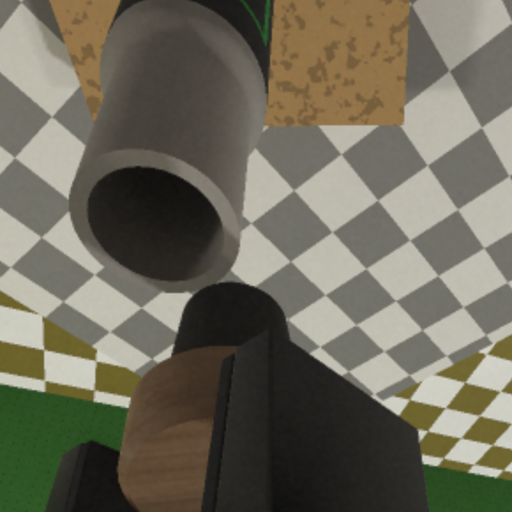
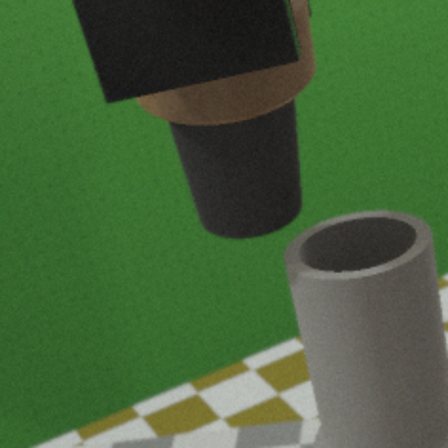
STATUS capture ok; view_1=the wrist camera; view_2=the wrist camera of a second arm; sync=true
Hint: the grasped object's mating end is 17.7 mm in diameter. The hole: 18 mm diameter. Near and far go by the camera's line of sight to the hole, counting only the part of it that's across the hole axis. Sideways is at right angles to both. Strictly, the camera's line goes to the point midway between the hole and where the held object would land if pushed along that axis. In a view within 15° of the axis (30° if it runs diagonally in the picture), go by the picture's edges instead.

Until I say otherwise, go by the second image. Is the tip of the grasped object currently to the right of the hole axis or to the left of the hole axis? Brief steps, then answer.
Tip at [251, 210], hole at [357, 243]
Gap along the axis ≈ 7.8 mm
Pushed straight in, it lands at [262, 257]
Its miss has a component of 96.1 px to the left
Scale that way ≈ 6.65 px/mm
Offset = 96.1 / 6.65 = 14.5 mm
=> Left
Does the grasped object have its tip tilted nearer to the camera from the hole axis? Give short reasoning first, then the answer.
If it were straight, the grasped object would be seen about 68° from end-on
It's seen about 60° from end-on
Its tail end leans 68 - 60 = 8° nearer to the camera, so its tip points further from the camera
=> No
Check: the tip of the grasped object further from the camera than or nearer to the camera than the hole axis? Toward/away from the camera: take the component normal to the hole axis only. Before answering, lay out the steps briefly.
The second image: tip at [251, 210], hole at [357, 243]
The first image: tip at [235, 327], hole at [157, 228]
Let g be the gap along the axis, d the offset away from the second image's camera, and s the offset to the right in the second image
s ≈ -14.5 mm
In the second image it looks 7.6 mm out along the axis: 0.91 g + 0.42 d + 0.02 s = 7.6
In the first image it looks 9.8 mm out along the axis: 0.6 g + 0.75 d - 0.26 s = 9.8
Solving: g = 7.9 mm, d = 1.7 mm
=> Further
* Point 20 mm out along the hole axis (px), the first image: [136, 330]
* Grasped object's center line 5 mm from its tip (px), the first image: [234, 348]
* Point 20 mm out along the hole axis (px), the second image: [334, 113]
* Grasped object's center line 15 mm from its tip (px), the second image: [232, 115]
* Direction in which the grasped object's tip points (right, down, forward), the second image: [0.11, 0.72, 0.68]
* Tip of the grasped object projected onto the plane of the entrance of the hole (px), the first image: [238, 292]
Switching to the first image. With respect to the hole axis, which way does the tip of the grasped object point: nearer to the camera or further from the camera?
Further
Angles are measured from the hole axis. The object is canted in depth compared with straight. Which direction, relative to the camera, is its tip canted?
Away from the camera
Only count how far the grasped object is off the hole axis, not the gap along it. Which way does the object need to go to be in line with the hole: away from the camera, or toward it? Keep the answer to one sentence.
It needs to go toward the camera.
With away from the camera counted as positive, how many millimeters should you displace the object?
-7.8 mm
